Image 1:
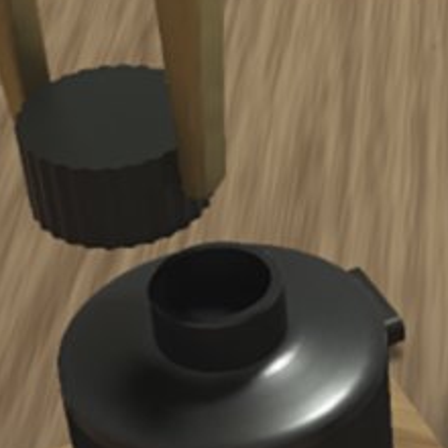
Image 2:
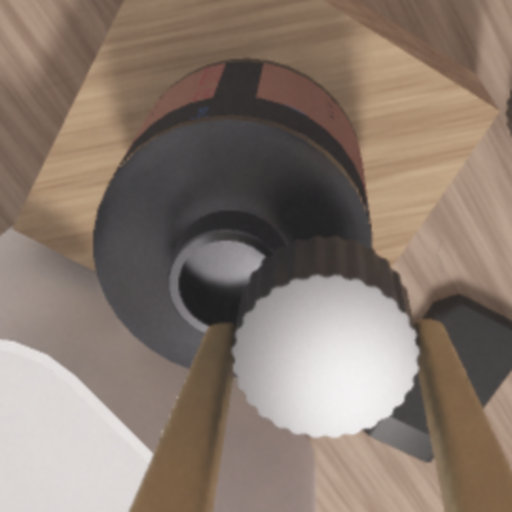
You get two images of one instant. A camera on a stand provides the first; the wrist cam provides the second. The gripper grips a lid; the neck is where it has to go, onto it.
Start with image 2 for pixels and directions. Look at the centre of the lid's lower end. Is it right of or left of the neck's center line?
Right
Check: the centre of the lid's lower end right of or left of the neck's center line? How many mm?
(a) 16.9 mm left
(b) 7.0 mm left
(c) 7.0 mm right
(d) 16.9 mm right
d
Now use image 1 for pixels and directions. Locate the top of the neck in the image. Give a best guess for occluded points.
x=215, y=281
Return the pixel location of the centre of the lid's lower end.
x=123, y=193
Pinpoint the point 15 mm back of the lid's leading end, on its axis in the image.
x=110, y=115
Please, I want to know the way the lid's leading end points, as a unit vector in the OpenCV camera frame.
[-0.03, 0.78, 0.63]
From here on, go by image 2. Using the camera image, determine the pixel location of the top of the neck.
x=228, y=286
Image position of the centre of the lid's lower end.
x=324, y=314
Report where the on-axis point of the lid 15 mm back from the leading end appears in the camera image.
x=325, y=359
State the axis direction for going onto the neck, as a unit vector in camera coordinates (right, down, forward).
[-0.02, -0.45, 0.89]
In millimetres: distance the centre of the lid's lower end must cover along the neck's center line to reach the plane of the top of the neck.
10.7 mm
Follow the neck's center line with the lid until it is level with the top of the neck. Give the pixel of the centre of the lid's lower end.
x=324, y=287
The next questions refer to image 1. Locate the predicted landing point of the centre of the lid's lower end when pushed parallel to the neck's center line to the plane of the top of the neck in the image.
x=131, y=246
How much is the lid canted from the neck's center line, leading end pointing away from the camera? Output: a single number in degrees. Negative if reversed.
0
